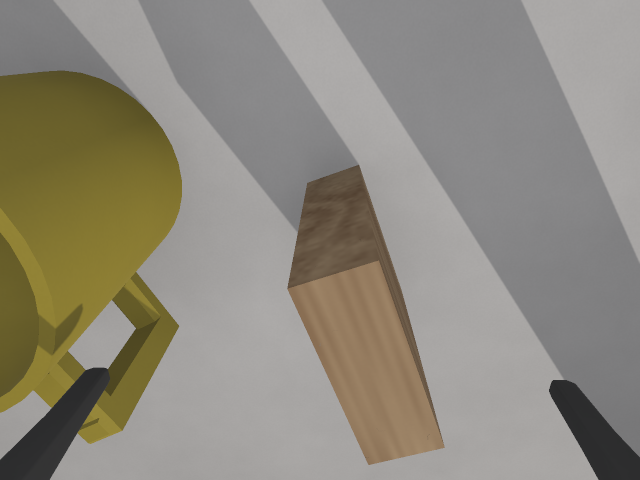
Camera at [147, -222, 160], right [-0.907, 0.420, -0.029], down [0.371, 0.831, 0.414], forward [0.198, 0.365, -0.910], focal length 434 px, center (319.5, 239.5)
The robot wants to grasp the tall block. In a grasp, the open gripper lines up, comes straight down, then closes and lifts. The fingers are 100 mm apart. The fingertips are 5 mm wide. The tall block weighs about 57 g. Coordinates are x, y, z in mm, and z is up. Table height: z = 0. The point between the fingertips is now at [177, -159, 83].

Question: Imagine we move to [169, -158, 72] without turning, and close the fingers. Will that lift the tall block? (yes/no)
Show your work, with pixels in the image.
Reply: Open fingertips: [158, 337] and [563, 347]
Their height above the table: 72 mm
Way in: clear.
The fingers overlap it by 6 mm from their tips.
Width at the pads: 23 mm
Once gripped, the pads press on it about 20° from head-on.
Weight: about 57 g
Center of mass: [362, 290], 5 mm horizontally from the middle of where it's gripped
The pads can hold that.
Answer: yes

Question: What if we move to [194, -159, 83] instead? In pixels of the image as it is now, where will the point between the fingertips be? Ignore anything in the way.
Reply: [259, 402]

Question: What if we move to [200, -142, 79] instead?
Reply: [274, 443]

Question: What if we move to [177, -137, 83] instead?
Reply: [364, 444]

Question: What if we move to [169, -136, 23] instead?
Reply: [374, 303]

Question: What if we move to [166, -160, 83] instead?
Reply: [370, 363]

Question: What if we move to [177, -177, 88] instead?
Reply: [290, 332]

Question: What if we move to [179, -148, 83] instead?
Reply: [339, 416]
